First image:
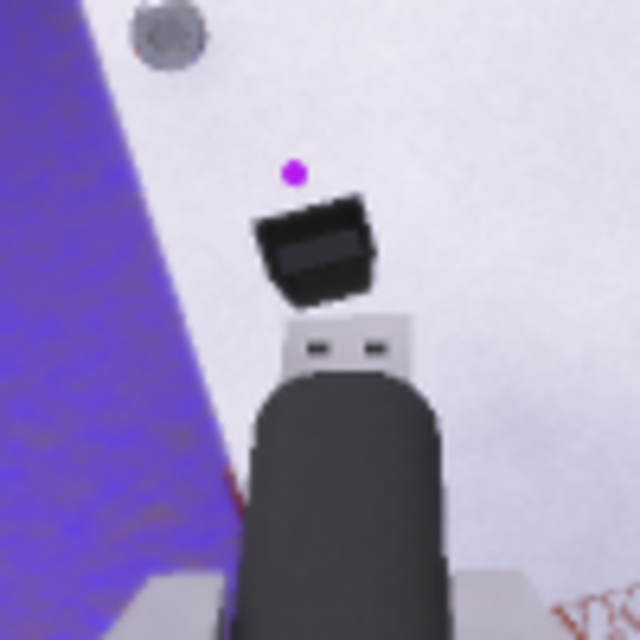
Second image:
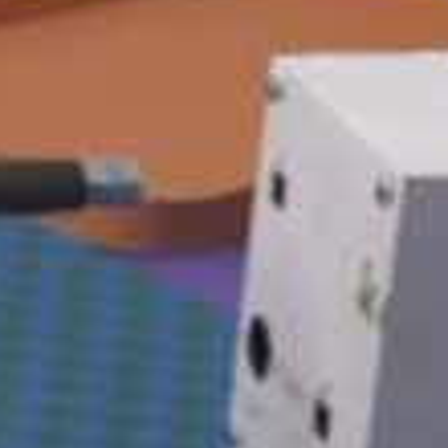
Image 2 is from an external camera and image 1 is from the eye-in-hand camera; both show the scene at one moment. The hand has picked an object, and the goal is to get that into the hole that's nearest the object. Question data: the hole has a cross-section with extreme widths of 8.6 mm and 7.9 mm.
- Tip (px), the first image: (349, 366)
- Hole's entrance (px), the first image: (319, 254)
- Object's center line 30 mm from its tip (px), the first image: (342, 588)
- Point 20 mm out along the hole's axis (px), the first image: (319, 353)
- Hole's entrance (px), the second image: (278, 189)
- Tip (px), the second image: (138, 184)
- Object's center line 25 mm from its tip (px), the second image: (18, 187)
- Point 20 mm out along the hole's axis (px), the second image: (184, 191)
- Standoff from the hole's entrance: 31 mm
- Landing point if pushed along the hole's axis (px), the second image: (285, 181)
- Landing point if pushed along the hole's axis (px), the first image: (344, 210)
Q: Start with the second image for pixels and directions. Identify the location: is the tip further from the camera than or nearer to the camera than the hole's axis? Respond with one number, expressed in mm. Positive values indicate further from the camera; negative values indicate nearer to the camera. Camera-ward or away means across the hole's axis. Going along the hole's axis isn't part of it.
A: -4
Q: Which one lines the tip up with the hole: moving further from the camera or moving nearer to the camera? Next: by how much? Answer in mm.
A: Further, 4 mm
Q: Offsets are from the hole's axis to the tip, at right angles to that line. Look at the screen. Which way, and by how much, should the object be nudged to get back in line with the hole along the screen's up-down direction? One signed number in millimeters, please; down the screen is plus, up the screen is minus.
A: +2 mm
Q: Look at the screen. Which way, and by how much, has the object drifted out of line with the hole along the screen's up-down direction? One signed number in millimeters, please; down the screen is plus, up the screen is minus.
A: -2 mm
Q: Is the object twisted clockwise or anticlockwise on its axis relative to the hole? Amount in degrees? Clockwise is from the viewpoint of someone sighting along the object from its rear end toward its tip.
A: Clockwise, 15°
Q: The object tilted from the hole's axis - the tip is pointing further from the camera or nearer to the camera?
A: Nearer
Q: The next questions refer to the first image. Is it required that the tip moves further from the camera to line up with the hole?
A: Yes
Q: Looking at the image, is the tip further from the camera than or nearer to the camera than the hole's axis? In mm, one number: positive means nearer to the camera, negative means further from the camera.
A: 4
